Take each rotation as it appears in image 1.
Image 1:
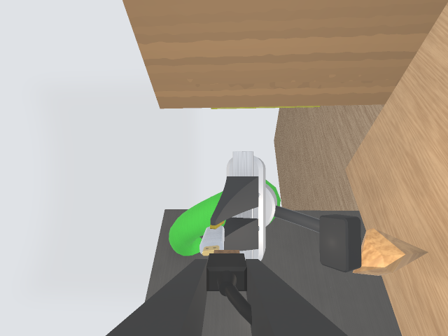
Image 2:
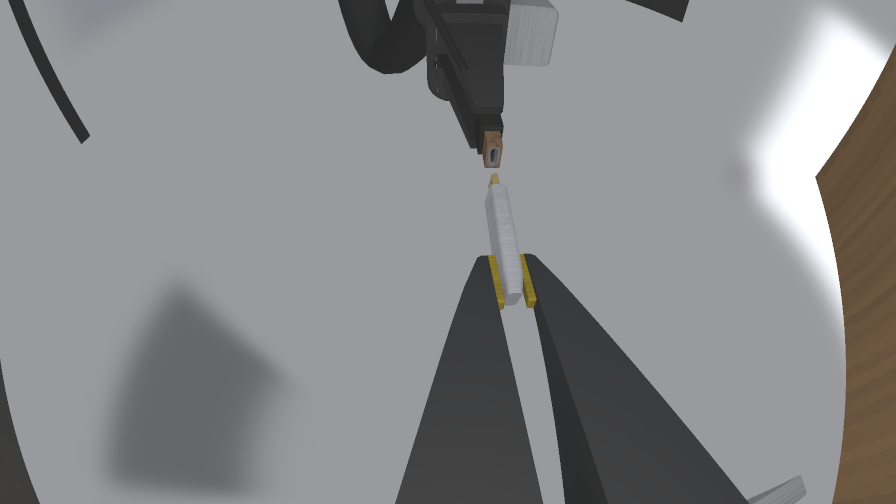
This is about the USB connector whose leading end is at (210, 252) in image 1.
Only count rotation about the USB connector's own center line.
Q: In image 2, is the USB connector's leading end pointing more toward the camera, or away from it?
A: Away
